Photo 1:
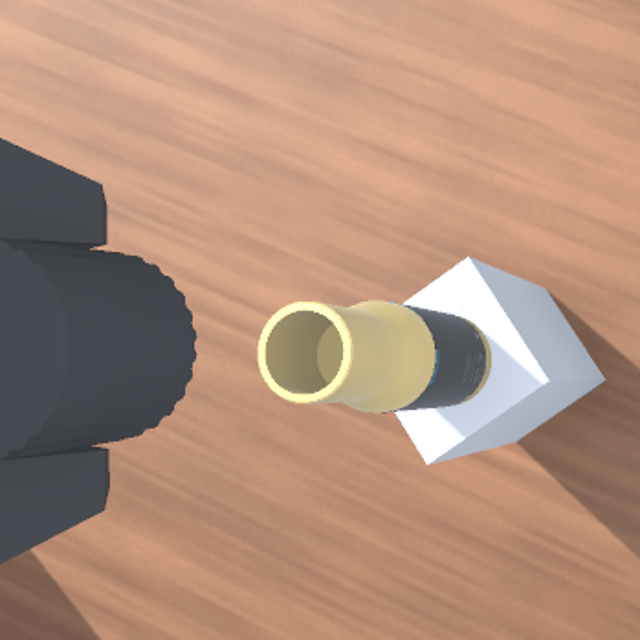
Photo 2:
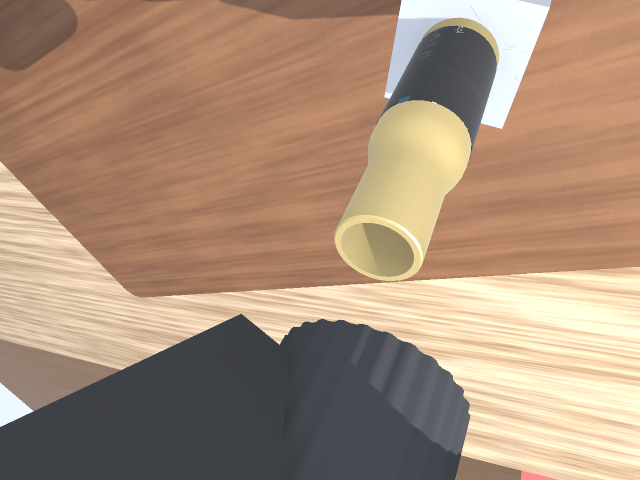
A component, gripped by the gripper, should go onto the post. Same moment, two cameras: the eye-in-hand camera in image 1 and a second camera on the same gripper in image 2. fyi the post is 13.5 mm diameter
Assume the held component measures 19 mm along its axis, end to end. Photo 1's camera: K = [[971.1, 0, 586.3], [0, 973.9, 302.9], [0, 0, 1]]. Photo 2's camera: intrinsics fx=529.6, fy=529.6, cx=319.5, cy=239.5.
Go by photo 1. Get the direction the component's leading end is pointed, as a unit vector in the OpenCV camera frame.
[0.18, 0.03, 0.98]
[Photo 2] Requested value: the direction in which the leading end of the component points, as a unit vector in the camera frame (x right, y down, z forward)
[0.39, -0.66, 0.64]
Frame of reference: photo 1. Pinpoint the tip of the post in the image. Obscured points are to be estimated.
(303, 352)
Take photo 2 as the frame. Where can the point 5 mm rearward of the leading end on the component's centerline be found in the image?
(352, 428)
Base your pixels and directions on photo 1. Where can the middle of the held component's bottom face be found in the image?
(111, 346)
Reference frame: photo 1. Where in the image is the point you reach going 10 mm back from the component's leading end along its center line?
(44, 348)
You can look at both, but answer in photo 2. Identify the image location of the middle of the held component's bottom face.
(370, 385)
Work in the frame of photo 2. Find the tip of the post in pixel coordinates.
(376, 250)
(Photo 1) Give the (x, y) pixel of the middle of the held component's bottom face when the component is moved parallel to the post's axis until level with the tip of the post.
(233, 352)
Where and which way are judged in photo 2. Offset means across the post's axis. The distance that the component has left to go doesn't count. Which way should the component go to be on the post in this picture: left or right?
left
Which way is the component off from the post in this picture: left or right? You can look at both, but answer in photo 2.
right
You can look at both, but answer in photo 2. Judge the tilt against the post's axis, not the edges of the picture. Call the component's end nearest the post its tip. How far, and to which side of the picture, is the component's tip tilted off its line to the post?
2.3° to the right
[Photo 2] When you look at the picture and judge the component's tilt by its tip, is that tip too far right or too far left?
The tip is too far right.
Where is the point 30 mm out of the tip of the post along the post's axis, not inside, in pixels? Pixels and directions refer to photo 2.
(297, 441)
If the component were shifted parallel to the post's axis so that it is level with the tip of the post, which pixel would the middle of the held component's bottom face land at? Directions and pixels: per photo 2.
(426, 224)
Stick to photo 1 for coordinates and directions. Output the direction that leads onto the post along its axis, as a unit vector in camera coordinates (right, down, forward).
[0.18, 0.07, 0.98]
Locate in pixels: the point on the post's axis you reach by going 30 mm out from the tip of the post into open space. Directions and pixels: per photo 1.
(166, 344)
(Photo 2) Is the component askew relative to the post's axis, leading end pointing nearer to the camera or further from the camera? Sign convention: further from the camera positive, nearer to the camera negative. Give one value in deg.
1.5
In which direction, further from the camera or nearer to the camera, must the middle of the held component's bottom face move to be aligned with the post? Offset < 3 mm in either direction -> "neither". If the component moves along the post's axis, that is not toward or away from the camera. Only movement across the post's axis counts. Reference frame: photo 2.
further
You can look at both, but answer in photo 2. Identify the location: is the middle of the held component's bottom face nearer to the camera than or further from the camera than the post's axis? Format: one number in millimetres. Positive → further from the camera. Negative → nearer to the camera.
-8.7
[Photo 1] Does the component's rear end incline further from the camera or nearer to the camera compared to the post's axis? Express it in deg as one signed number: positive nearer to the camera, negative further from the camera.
0.0
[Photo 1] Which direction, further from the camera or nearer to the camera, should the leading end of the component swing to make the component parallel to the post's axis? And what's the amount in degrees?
0.0°
